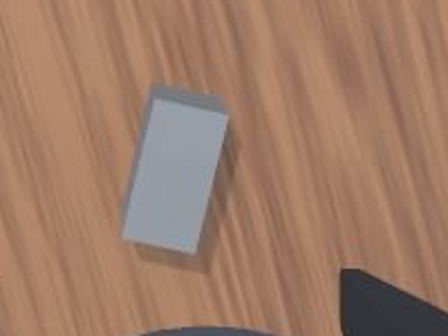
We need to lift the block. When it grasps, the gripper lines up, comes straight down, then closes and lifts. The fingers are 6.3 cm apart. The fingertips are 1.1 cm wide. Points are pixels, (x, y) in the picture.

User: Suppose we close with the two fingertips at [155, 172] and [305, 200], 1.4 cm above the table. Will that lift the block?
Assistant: No.
